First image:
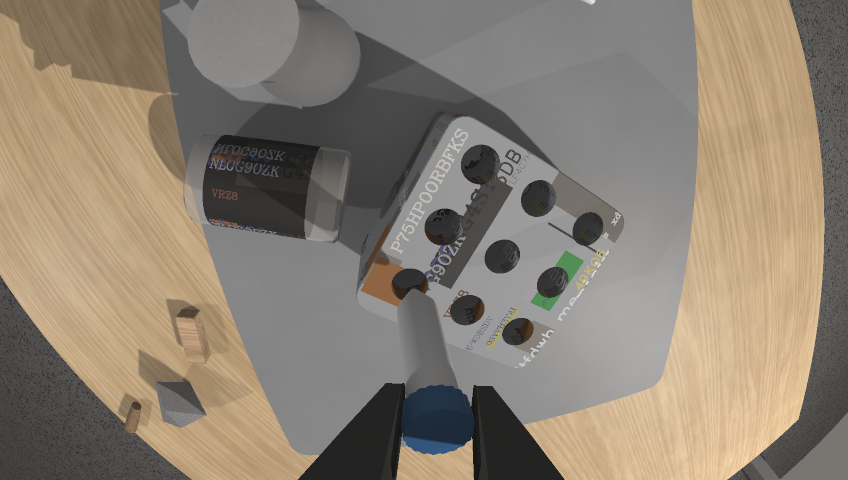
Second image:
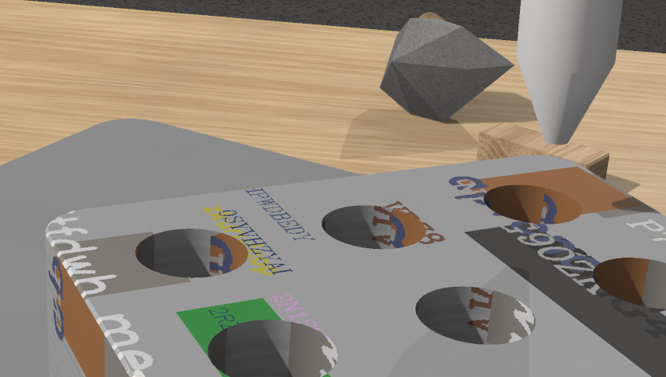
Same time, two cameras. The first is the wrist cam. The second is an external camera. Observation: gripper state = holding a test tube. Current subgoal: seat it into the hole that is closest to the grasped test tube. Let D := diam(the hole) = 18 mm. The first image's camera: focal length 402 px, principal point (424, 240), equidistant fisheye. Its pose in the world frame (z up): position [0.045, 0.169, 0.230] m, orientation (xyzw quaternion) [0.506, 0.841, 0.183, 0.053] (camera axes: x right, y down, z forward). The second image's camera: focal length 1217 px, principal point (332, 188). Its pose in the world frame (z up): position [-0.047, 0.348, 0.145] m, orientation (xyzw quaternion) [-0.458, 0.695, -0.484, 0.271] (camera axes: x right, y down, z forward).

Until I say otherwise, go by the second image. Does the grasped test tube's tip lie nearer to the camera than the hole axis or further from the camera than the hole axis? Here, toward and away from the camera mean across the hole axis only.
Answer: nearer

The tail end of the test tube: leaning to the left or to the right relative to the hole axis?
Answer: left
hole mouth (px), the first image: (409, 285)
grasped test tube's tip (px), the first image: (413, 292)
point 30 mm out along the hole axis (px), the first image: (414, 318)
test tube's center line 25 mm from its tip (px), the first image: (419, 324)
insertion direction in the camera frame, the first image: [-0.10, -0.36, 0.93]
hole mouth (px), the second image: (532, 203)
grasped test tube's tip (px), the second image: (556, 140)
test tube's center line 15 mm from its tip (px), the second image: (565, 59)
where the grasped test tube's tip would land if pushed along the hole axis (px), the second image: (546, 210)
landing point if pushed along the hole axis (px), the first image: (411, 279)

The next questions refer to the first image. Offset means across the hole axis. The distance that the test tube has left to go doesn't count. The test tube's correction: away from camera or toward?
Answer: Away from the camera.

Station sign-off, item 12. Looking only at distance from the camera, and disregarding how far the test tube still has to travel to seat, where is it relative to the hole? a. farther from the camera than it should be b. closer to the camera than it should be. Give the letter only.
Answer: b

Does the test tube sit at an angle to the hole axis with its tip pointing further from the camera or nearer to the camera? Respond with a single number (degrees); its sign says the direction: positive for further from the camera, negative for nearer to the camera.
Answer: -2

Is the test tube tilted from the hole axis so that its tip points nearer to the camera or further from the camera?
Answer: nearer

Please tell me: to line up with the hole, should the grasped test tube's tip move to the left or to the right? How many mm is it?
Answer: 1 mm left

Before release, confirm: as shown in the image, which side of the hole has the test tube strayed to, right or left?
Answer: Right
